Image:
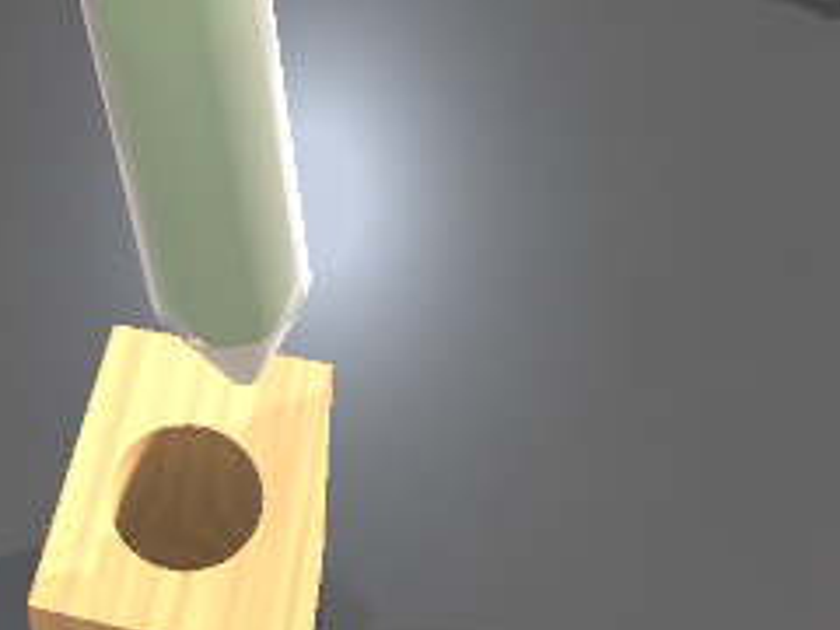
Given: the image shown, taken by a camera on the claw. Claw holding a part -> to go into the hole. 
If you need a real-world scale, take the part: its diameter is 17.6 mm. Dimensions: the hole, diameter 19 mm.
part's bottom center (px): x=245, y=368
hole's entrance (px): x=185, y=494
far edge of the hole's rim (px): x=185, y=424
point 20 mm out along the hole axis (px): x=181, y=393
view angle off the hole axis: 31 degrees
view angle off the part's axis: 36 degrees
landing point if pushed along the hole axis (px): x=245, y=482
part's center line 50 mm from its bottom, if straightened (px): x=243, y=40
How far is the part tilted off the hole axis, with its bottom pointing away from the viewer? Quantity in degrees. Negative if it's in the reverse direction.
0
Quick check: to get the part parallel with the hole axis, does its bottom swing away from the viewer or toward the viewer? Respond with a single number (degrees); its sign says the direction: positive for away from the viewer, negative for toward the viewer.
0
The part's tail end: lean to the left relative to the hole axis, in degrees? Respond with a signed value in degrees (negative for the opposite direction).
6
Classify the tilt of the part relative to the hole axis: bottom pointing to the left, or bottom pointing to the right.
right
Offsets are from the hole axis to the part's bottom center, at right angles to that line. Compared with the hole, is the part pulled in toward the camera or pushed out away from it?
Pushed out
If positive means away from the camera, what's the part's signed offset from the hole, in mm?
+1.5 mm
